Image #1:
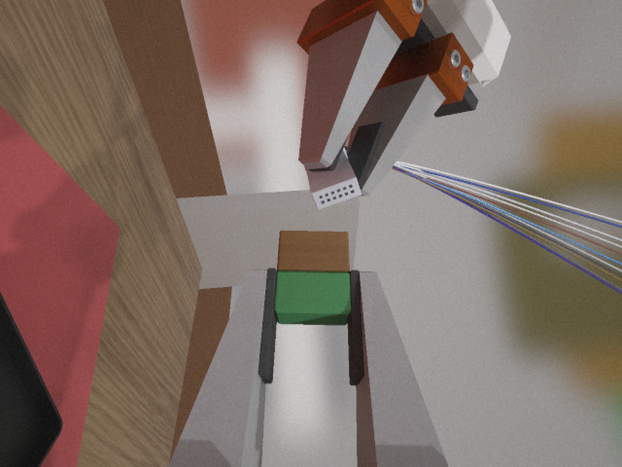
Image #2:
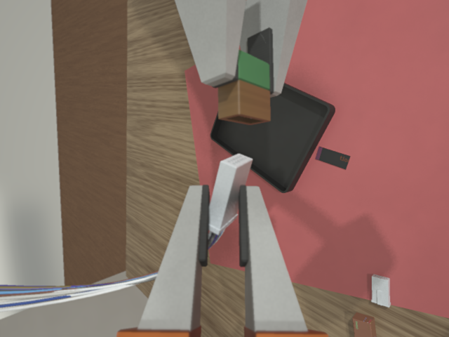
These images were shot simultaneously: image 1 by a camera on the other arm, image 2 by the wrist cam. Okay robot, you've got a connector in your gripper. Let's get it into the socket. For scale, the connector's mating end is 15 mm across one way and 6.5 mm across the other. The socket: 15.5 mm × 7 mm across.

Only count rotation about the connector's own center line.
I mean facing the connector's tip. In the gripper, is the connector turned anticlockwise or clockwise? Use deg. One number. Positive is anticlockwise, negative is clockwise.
-28.3
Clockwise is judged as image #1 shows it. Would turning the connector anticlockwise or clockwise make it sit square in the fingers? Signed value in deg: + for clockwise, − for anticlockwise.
-28.3
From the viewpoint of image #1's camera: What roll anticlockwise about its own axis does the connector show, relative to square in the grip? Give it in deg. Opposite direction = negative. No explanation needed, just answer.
-28.3
